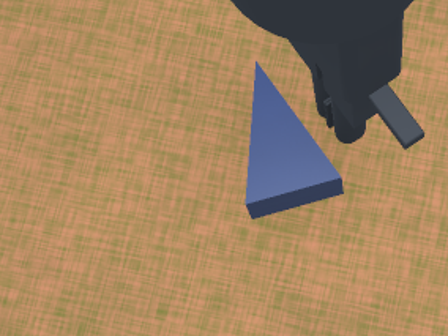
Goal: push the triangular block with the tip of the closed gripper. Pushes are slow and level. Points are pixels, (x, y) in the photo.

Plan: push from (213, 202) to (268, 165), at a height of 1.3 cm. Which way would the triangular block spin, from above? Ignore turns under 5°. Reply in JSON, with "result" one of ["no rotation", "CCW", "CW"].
{"result": "CCW"}
